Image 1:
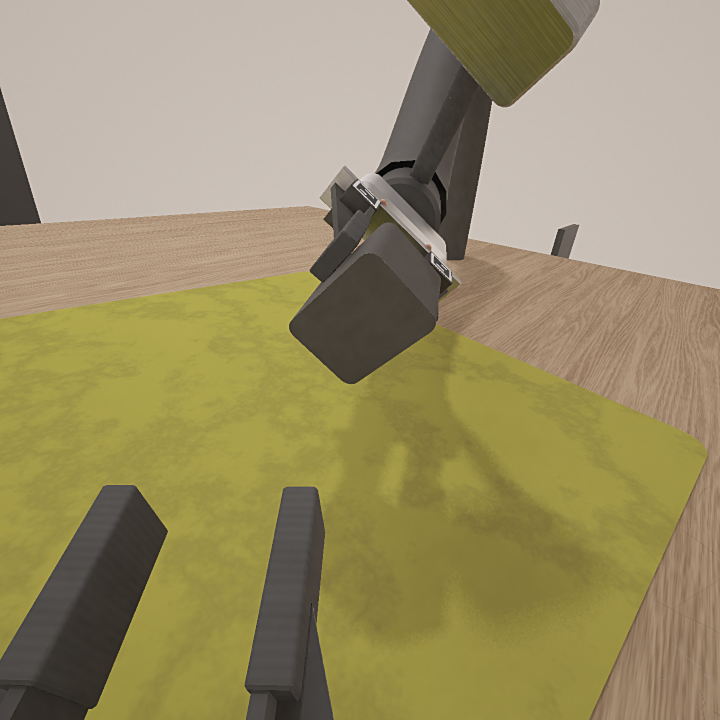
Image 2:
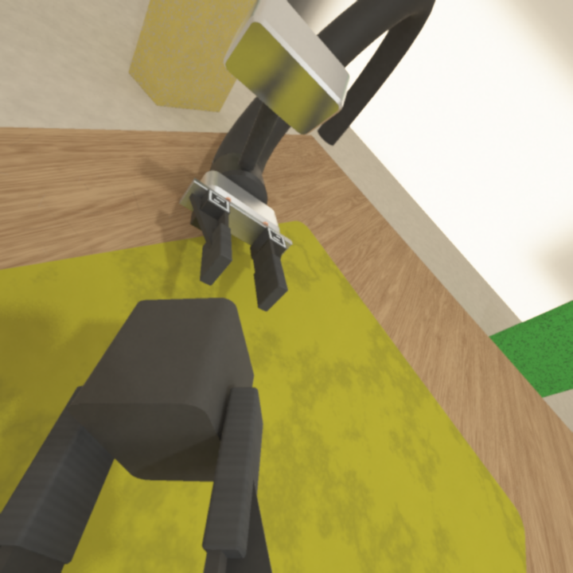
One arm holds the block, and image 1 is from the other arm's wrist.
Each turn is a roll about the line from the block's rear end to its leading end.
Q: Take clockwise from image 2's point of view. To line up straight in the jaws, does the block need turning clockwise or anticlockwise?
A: Clockwise

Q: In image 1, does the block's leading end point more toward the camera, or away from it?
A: Toward
